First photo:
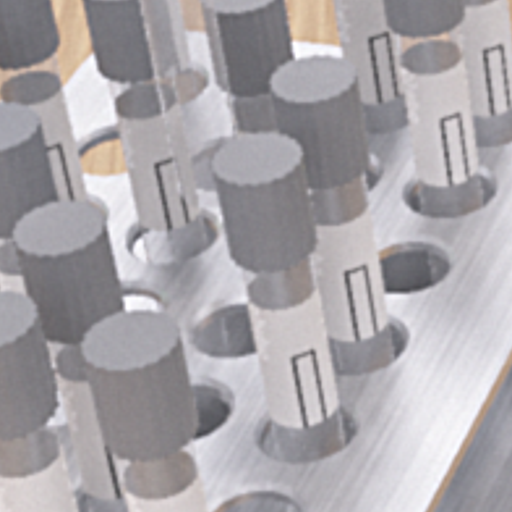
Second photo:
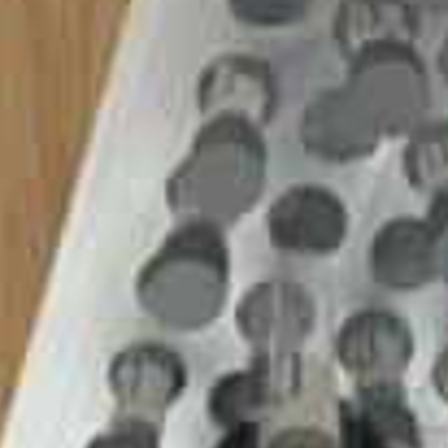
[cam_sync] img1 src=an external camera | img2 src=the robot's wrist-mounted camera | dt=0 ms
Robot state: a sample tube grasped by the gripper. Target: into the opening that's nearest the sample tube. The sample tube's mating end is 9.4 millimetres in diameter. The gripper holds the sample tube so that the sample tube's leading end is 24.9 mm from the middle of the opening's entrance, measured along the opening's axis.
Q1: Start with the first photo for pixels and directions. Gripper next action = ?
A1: Move the sample tube 0.16 cm away from the camera. Then guide it straight in.
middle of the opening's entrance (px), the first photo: (237, 326)
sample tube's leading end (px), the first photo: (214, 190)
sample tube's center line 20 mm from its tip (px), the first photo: (190, 70)
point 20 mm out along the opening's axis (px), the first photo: (214, 213)
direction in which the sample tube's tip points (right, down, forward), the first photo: [0.07, 0.82, 0.57]
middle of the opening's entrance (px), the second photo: (307, 224)
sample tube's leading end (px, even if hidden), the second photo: (302, 270)
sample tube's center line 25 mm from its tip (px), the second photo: (302, 337)
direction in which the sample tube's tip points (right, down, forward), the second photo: [0.00, -0.31, 0.95]
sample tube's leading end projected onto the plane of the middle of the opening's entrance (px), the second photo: (302, 216)
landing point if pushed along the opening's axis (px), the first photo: (242, 332)

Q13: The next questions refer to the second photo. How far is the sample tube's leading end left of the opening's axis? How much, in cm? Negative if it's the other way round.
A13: 0.09

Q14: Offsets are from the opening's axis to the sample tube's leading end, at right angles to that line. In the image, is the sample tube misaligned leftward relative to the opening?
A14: Yes
